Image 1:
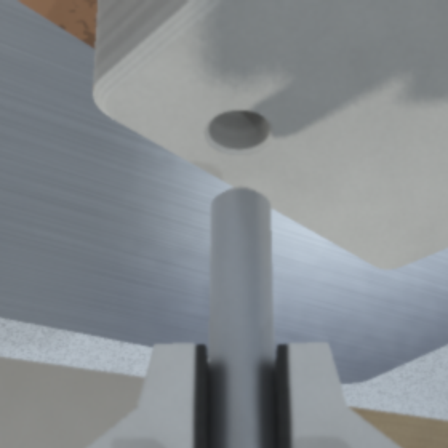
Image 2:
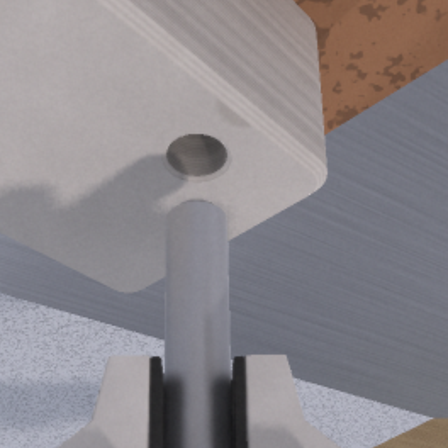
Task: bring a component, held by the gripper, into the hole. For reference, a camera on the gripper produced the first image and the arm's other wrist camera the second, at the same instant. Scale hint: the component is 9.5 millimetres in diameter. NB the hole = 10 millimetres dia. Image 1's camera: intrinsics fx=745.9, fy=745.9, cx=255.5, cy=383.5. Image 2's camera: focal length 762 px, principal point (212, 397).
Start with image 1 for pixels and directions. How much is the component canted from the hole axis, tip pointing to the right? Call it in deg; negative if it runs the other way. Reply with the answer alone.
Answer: 1
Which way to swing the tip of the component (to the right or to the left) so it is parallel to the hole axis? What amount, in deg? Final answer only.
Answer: Left, 1°
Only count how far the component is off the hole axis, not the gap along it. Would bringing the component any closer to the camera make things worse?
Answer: No
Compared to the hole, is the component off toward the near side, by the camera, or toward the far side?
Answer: Toward the far side, 1.2 mm.
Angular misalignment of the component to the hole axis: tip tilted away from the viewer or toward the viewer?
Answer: Away
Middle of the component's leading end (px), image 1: (240, 198)
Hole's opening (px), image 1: (239, 133)
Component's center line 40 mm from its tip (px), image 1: (242, 440)
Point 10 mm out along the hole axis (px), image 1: (240, 186)
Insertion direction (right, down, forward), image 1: [-0.03, -0.94, 0.33]
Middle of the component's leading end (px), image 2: (196, 211)
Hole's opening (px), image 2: (196, 159)
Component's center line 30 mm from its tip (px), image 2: (197, 389)
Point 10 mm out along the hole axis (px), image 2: (196, 208)
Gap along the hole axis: 11.4 mm
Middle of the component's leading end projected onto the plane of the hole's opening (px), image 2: (197, 153)
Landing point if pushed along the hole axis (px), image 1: (239, 138)
